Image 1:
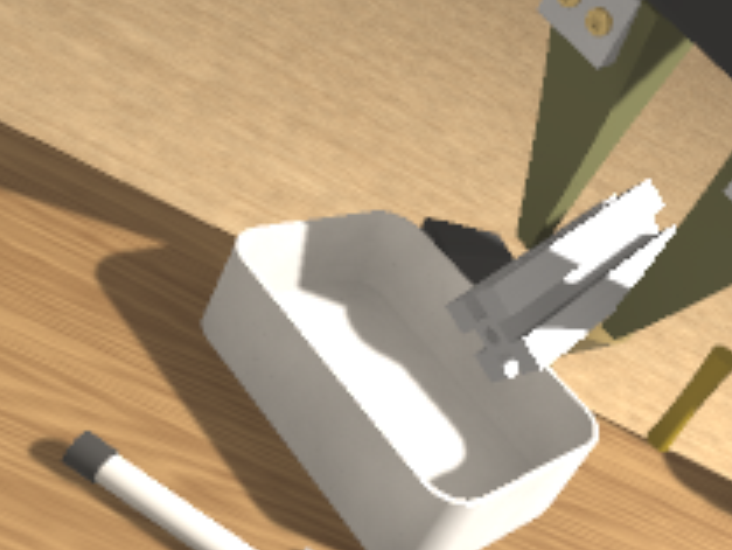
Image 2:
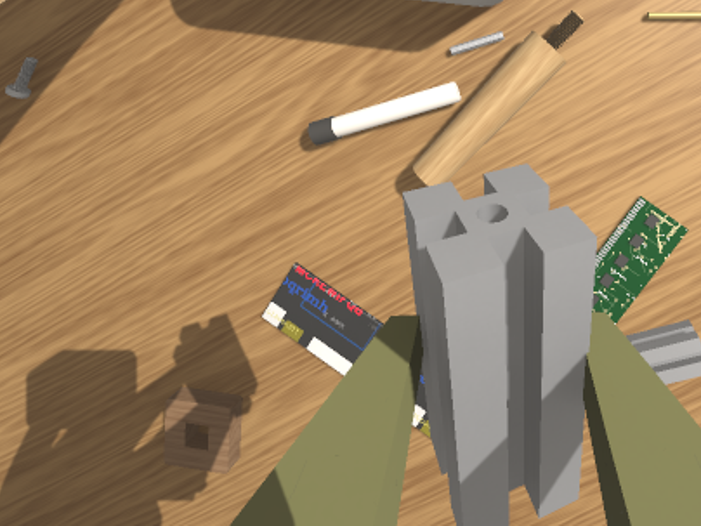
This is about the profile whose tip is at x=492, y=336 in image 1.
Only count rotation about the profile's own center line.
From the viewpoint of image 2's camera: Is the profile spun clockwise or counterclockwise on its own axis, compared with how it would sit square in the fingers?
Counterclockwise
